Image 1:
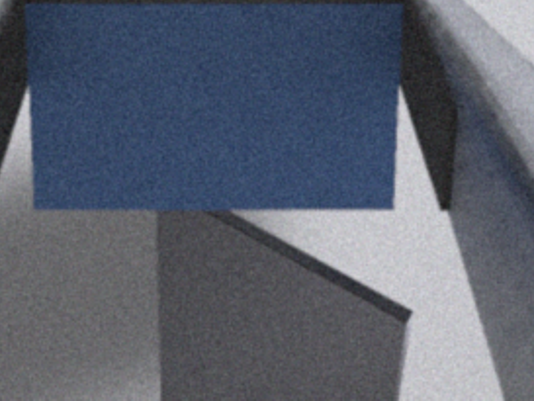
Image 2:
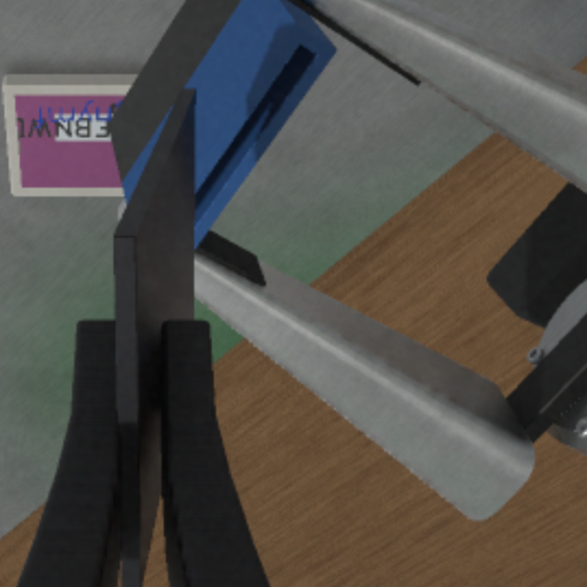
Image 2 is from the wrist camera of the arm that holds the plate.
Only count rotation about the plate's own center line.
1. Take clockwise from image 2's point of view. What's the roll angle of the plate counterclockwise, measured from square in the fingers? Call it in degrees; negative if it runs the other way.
0.6
